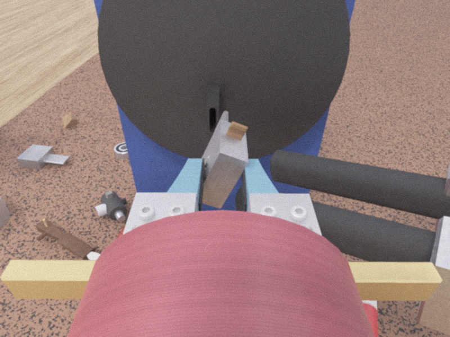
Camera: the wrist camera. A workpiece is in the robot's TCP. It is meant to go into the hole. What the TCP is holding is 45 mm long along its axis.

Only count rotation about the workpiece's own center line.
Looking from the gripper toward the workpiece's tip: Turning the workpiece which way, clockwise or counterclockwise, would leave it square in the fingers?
Counterclockwise
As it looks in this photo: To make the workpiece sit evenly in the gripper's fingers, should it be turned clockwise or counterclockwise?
Counterclockwise
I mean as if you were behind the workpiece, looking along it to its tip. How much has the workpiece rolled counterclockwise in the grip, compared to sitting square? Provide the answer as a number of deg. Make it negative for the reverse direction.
-23
